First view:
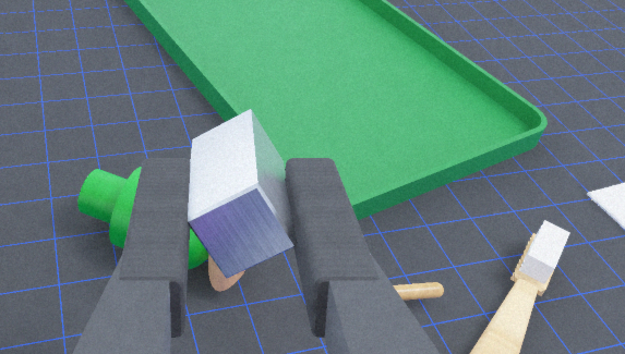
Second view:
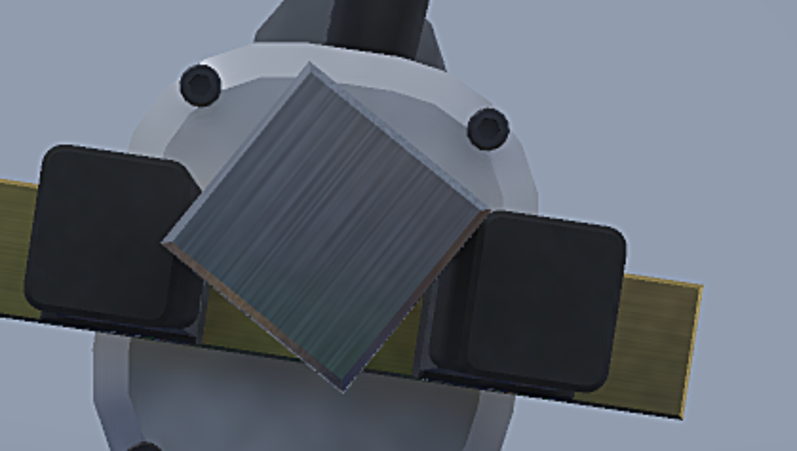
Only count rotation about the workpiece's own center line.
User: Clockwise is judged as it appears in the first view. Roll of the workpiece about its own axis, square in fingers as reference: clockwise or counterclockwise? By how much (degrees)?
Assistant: counterclockwise, 31°
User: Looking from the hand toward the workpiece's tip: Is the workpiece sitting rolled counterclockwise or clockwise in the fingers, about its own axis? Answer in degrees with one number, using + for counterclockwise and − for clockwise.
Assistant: +31
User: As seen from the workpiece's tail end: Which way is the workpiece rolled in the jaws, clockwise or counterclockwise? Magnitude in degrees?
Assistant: counterclockwise, 31°
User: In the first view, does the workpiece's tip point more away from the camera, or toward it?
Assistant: away
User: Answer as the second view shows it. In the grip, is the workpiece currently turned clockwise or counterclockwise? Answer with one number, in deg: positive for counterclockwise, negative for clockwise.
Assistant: -31
